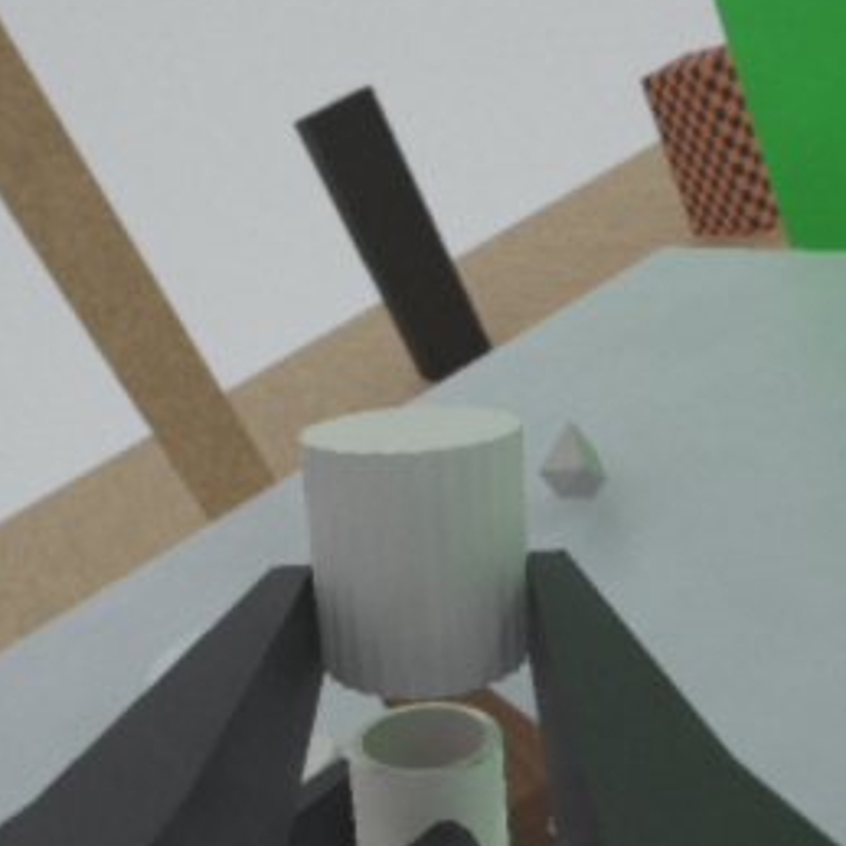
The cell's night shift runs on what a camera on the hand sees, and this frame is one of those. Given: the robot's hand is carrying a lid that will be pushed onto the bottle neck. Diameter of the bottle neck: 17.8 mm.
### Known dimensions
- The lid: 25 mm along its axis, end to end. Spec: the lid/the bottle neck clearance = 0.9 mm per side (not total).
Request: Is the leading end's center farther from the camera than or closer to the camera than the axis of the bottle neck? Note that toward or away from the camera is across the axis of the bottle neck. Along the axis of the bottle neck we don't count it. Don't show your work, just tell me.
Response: Closer
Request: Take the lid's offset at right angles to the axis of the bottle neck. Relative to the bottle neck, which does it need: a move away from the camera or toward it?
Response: away
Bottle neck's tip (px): [424, 736]
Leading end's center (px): [427, 652]
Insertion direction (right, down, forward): [0.05, 0.95, 0.30]
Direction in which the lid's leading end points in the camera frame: [0.05, 0.95, 0.30]
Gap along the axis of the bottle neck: 11.2 mm
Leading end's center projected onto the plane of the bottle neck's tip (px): [434, 742]
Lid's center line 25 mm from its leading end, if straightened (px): [411, 432]
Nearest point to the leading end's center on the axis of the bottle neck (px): [417, 647]
